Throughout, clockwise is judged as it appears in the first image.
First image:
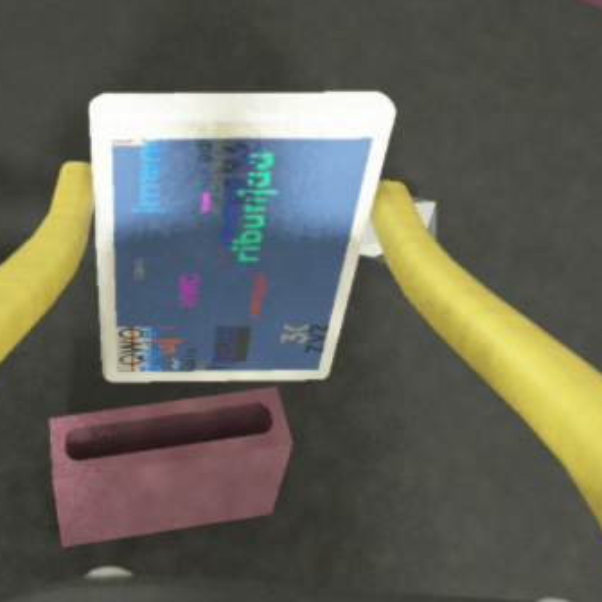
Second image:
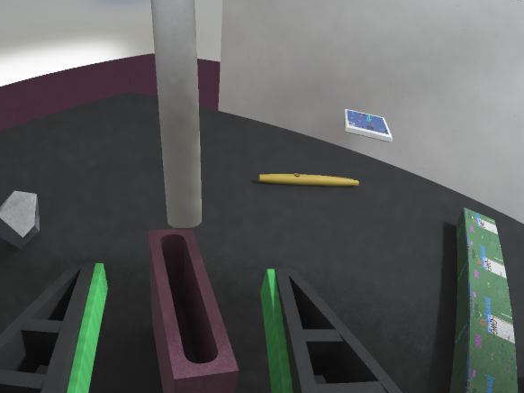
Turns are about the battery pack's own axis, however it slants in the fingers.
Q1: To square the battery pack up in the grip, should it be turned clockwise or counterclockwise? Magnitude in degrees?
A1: clockwise, 3.8°
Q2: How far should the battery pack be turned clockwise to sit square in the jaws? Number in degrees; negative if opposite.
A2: 3.8
